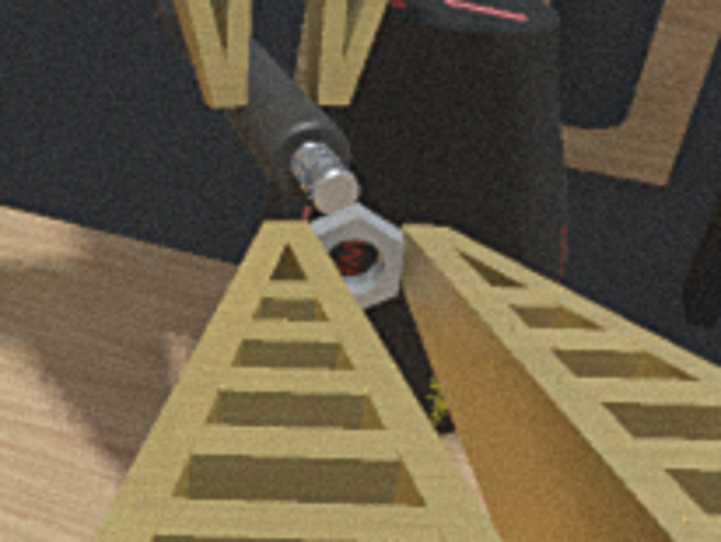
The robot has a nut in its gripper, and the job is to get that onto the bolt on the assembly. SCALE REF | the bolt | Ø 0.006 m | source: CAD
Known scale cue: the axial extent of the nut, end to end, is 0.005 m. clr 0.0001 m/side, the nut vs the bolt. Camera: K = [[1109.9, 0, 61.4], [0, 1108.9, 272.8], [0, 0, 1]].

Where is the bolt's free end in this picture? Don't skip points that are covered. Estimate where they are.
[336, 193]

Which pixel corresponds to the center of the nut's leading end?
[350, 250]

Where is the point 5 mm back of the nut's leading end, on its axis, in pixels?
[353, 266]

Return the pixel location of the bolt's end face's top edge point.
[339, 172]

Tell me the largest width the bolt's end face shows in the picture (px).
47 px

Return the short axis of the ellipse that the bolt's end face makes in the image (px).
40 px

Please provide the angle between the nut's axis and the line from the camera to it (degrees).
20 degrees

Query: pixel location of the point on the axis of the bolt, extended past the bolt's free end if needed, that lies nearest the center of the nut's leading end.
[392, 261]

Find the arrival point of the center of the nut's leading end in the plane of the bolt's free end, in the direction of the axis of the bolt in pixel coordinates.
[299, 183]

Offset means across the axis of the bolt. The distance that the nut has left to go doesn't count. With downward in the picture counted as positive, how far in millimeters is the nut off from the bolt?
-1.6 mm

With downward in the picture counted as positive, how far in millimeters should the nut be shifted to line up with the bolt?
+1.6 mm

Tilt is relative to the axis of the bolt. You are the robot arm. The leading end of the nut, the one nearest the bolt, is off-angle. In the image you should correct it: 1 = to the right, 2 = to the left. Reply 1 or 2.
2

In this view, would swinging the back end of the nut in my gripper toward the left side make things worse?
Yes
